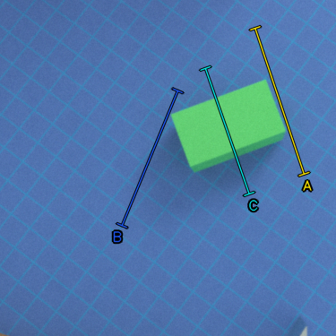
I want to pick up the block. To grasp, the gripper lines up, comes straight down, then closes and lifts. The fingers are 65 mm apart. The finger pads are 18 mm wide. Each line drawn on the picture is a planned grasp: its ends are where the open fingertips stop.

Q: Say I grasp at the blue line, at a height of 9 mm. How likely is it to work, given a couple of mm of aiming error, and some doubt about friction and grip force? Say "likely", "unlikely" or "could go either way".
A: unlikely
